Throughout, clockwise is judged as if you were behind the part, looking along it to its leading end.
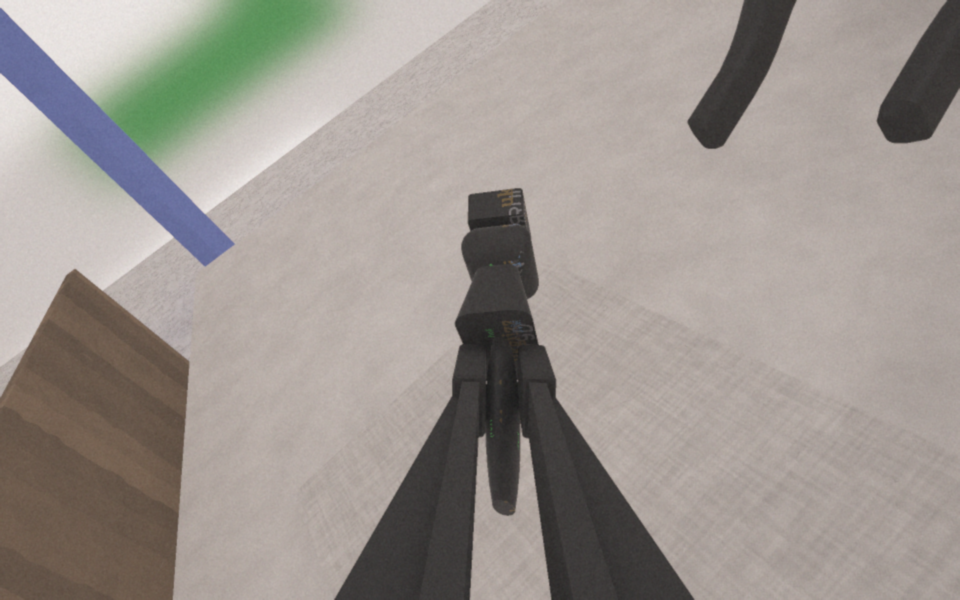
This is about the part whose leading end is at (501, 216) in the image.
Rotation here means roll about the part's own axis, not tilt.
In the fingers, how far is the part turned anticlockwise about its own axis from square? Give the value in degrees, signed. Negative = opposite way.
10
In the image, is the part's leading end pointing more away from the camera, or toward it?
Away
